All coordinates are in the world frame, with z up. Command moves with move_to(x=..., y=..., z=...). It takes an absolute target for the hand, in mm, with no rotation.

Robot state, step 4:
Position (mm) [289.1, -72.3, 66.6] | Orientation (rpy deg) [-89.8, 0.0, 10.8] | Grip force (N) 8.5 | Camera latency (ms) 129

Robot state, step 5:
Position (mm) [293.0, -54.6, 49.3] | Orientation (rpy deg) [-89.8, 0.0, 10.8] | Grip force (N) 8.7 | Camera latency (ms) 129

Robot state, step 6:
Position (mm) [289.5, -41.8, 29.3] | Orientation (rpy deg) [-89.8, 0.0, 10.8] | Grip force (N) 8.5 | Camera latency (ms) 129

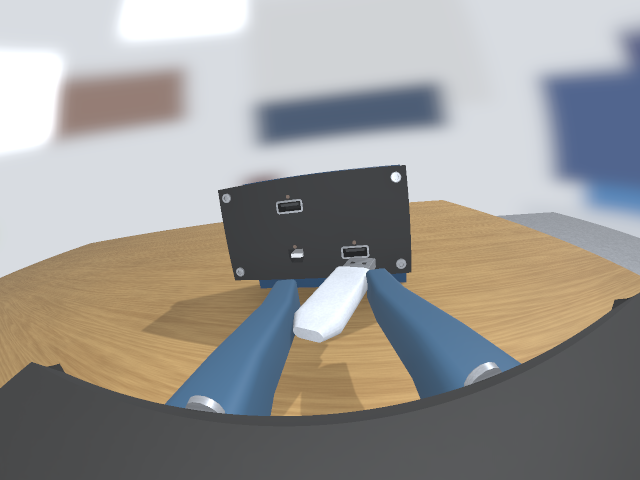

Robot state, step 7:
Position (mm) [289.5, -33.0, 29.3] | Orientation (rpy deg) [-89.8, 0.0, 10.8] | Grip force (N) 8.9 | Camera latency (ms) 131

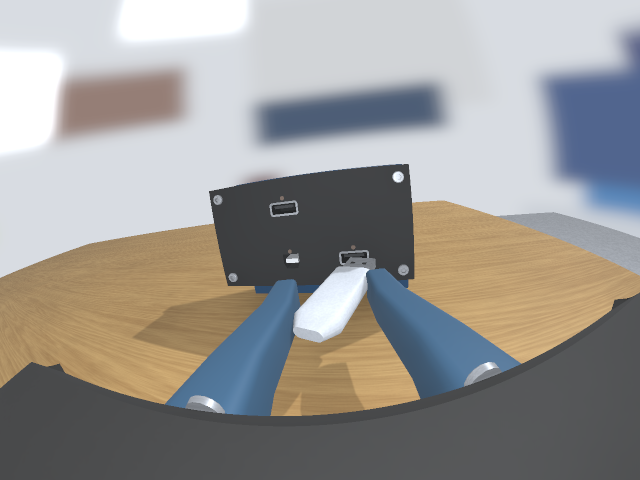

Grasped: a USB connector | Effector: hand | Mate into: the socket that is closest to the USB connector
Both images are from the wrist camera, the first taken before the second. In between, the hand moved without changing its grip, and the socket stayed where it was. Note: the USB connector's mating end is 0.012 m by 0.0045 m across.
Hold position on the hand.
move_to(x=289.5, y=-33.0, z=29.3)
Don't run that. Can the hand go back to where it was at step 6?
move_to(x=289.5, y=-41.8, z=29.3)
